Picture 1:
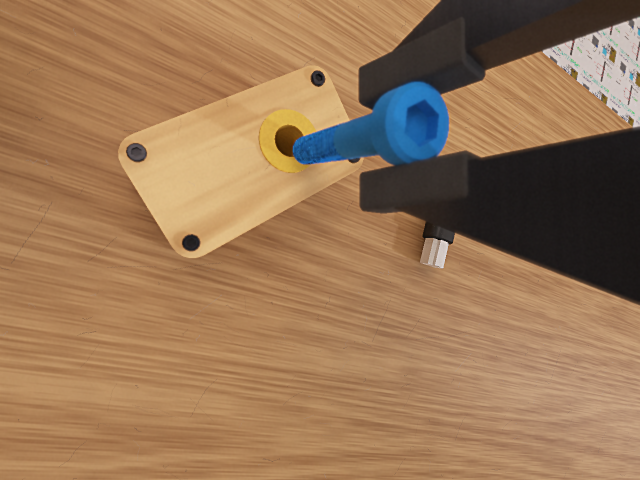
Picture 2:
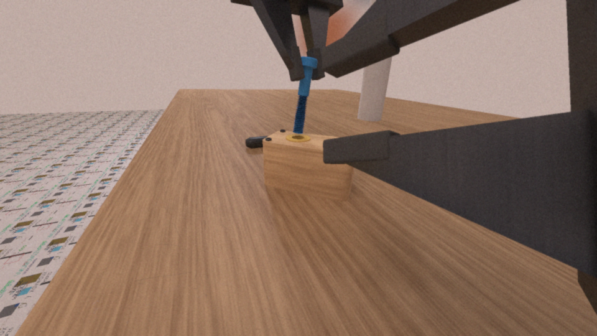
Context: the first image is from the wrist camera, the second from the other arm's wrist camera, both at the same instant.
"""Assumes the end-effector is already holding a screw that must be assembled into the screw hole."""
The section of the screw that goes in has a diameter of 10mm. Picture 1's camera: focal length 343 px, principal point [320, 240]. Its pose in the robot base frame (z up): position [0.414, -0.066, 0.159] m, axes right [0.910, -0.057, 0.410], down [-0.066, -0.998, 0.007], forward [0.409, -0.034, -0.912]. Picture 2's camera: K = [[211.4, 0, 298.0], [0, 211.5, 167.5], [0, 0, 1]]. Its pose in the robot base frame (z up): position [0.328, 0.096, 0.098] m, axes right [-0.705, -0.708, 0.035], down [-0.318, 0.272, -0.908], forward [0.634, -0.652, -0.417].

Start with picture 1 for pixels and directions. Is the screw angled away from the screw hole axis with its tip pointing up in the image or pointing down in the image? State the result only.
up
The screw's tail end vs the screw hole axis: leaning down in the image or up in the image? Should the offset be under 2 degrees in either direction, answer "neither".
down
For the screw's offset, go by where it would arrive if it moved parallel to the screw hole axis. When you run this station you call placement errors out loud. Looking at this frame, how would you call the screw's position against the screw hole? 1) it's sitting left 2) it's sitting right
2
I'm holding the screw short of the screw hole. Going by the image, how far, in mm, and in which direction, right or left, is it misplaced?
4.7 mm, right
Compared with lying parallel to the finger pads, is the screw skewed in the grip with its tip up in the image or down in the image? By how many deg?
up, 10 degrees
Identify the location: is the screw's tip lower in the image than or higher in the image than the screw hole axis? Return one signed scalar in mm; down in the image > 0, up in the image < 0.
3.7
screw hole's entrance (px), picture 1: [290, 140]
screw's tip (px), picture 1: [305, 150]
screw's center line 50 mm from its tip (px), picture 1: [386, 131]
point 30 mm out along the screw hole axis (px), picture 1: [326, 113]
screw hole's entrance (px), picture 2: [298, 137]
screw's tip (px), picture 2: [297, 132]
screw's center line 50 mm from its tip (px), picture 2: [306, 73]
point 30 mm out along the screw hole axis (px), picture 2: [299, 102]
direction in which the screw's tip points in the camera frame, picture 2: [-0.14, 0.93, 0.33]
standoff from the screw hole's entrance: 2.6 mm
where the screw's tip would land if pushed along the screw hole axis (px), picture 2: [297, 135]
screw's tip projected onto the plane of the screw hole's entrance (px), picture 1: [302, 152]
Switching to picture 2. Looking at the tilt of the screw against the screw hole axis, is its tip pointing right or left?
left
